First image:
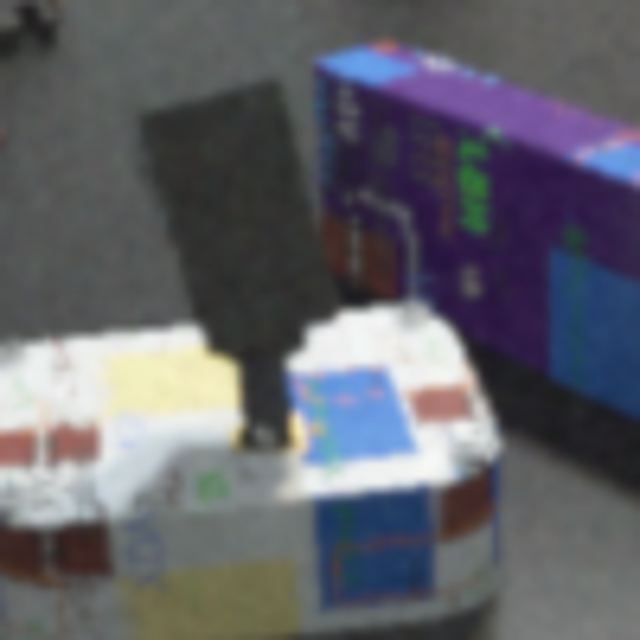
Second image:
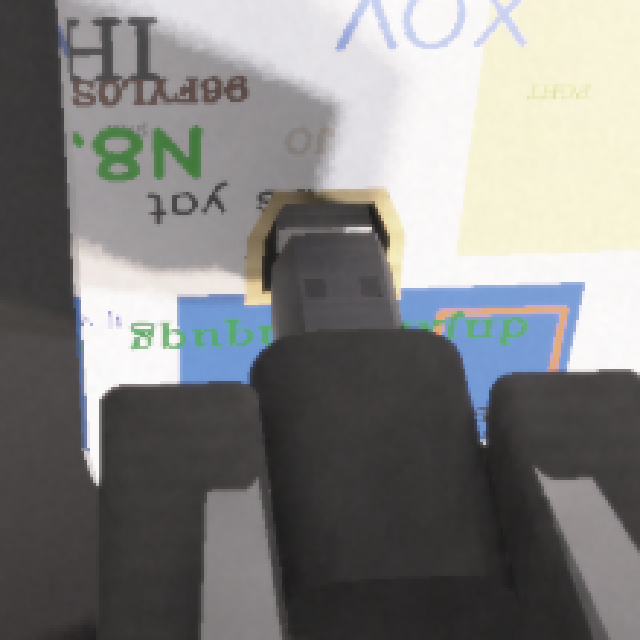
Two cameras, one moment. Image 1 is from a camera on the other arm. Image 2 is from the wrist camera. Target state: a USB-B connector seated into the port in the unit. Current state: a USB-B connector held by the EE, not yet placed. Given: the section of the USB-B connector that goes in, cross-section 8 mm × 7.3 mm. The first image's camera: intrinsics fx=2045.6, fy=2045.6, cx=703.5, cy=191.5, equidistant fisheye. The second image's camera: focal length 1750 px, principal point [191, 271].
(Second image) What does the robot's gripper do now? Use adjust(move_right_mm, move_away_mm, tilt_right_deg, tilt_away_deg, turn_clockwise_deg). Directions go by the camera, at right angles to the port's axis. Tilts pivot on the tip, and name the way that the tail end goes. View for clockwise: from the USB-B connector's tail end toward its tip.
adjust(0.0, 0.0, 0, 0, 0)
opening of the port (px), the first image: [266, 436]
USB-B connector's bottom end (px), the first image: [265, 420]
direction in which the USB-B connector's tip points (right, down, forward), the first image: [-0.03, 0.93, 0.37]
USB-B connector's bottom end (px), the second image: [330, 271]
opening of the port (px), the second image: [326, 247]
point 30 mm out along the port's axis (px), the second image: [383, 597]
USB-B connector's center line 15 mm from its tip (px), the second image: [357, 433]
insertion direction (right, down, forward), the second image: [-0.05, -0.67, 0.75]
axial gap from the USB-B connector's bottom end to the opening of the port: 2.4 mm
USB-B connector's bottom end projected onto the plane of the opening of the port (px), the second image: [326, 247]
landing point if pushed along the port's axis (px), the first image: [266, 435]
